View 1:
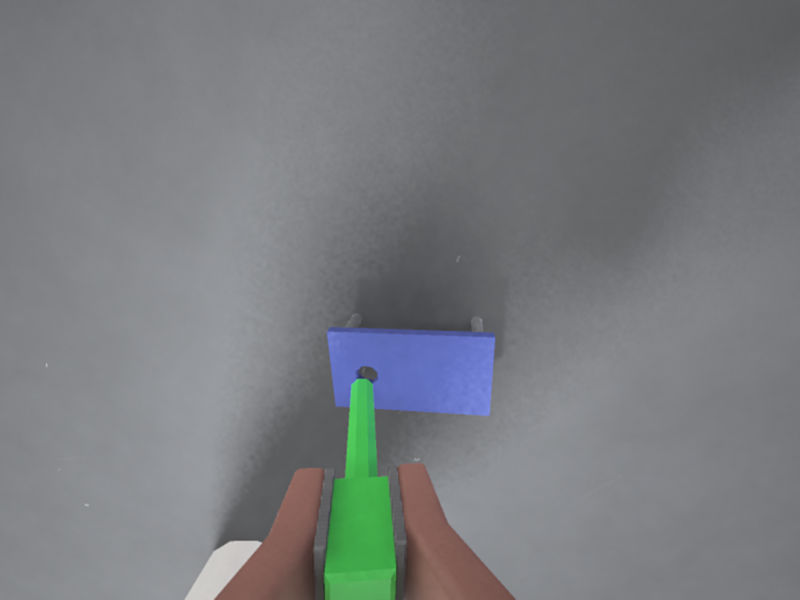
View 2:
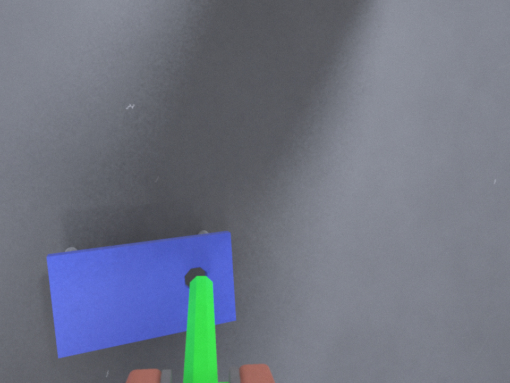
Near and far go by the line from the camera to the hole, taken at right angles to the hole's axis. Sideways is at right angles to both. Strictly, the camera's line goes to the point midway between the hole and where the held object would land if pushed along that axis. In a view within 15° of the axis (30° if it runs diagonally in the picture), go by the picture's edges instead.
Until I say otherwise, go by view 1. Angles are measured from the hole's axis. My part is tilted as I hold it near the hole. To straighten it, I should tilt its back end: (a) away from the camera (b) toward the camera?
a

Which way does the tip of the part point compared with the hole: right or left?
Left

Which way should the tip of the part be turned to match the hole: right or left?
Right
